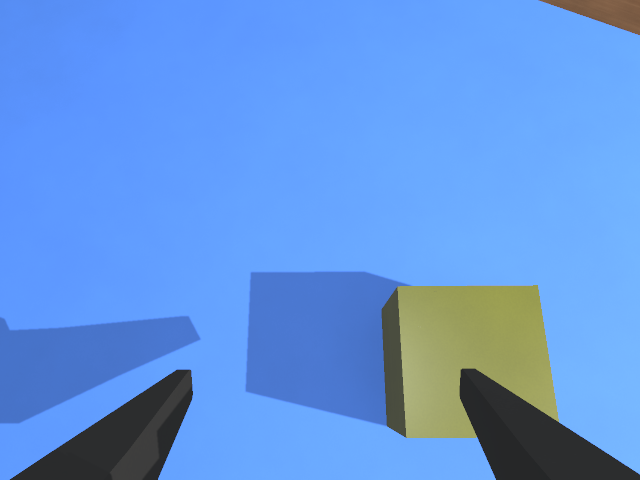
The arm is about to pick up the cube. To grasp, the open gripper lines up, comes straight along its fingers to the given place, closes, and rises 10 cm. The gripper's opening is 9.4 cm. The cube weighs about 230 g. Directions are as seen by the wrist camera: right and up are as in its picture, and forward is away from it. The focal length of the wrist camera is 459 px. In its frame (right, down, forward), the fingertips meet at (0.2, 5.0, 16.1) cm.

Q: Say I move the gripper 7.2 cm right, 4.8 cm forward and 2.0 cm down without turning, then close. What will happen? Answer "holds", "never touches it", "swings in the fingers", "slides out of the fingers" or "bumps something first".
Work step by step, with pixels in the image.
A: Open fingertips: (378, 394) and (586, 394)
Their height above the table: 4.7 cm
Way in: clear.
The fingers overlap it by 2.2 cm from their tips.
Width at the pads: 6.4 cm
Once gripped, the pads press on it head-on.
Weight: about 230 g
Center of mass: (455, 362)
The pads can hold that.
Answer: holds

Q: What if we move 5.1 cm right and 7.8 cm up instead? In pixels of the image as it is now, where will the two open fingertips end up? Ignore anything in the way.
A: (336, 162) and (604, 160)
